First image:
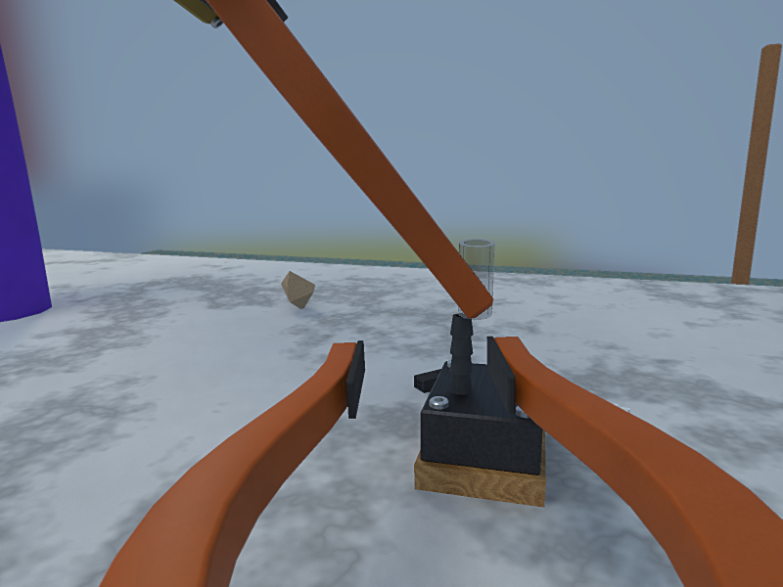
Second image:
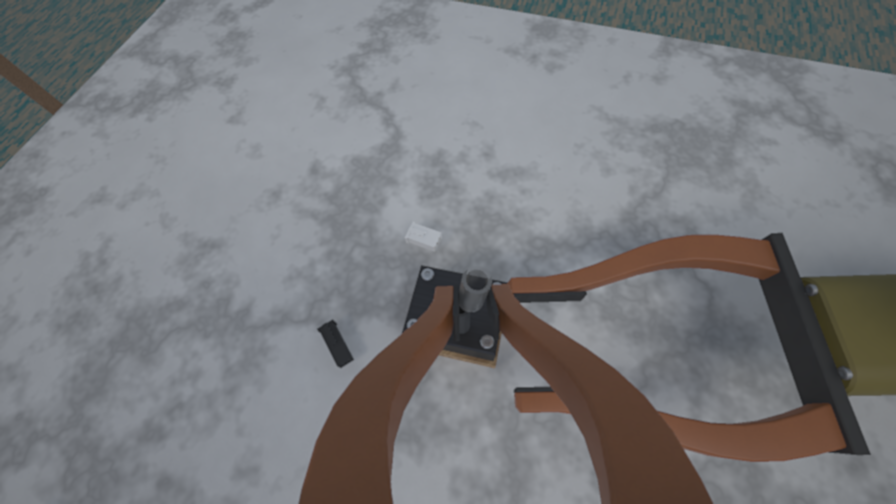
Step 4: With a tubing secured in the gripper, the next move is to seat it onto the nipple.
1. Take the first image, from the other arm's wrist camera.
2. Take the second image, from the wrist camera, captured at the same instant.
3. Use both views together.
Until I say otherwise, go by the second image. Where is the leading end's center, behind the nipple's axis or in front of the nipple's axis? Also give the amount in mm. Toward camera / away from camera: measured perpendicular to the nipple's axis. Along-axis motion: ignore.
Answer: behind, 4.1 mm
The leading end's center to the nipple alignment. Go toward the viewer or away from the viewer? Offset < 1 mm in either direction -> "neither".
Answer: toward
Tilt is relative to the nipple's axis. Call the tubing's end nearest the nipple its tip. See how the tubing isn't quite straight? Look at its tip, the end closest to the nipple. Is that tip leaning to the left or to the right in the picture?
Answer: Left
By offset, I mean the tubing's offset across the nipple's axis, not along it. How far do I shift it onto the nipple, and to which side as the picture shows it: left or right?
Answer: 4.4 mm to the left
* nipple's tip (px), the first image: (461, 315)
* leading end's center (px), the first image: (475, 314)
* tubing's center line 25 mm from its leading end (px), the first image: (476, 243)
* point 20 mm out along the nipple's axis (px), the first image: (462, 260)
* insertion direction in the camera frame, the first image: [0.02, 0.97, 0.23]
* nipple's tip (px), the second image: (460, 309)
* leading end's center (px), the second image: (470, 299)
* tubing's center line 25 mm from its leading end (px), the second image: (476, 280)
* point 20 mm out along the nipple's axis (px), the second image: (460, 295)
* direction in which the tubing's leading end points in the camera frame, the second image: [-0.05, 0.42, 0.91]
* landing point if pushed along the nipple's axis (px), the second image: (470, 300)
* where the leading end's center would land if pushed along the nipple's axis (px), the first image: (474, 319)
